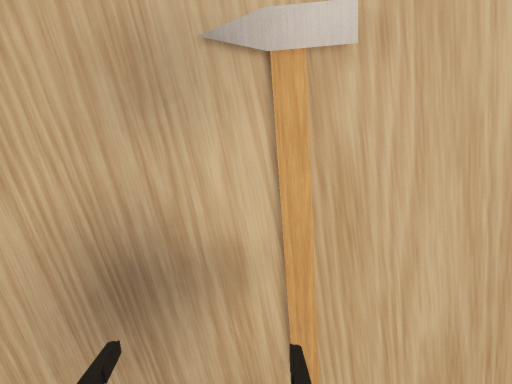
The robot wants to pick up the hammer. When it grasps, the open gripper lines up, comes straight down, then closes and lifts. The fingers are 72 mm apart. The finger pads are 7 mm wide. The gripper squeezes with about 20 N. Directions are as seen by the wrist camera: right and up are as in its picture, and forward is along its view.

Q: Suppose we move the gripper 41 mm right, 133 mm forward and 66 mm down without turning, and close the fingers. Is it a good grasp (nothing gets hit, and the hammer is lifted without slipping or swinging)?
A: No

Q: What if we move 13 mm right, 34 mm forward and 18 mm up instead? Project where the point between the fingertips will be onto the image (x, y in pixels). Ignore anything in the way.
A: (238, 286)

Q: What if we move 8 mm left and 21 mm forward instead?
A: (193, 331)
